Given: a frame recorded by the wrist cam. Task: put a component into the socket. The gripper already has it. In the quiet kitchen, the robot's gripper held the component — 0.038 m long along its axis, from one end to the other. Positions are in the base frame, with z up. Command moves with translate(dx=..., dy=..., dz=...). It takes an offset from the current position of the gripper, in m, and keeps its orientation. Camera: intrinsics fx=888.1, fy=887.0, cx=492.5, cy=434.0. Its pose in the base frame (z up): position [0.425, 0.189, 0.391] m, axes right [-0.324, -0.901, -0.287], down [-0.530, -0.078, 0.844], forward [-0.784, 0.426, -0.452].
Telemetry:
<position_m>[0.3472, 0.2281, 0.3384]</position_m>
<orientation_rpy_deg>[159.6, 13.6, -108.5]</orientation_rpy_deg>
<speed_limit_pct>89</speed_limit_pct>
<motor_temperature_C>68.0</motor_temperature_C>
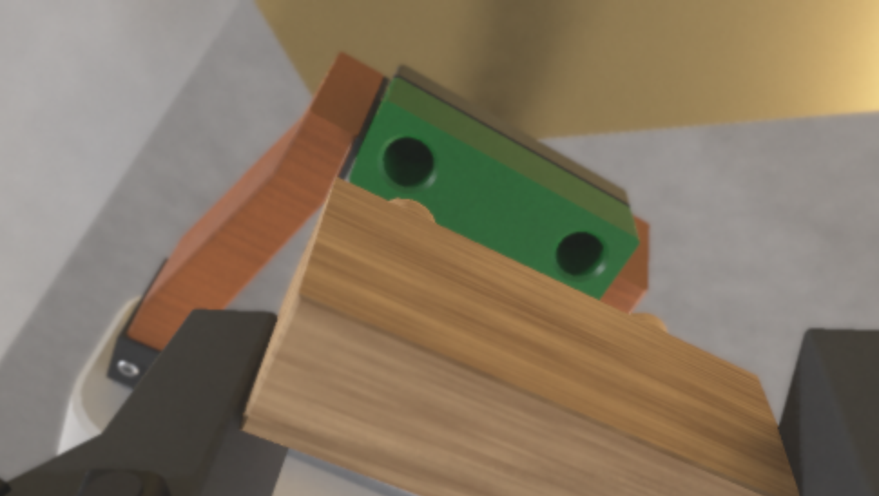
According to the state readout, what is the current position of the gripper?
[0.3472, 0.2281, 0.3384]
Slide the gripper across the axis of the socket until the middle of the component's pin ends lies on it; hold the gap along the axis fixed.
translate(dx=-0.0067, dy=0.0060, dz=0.0049)
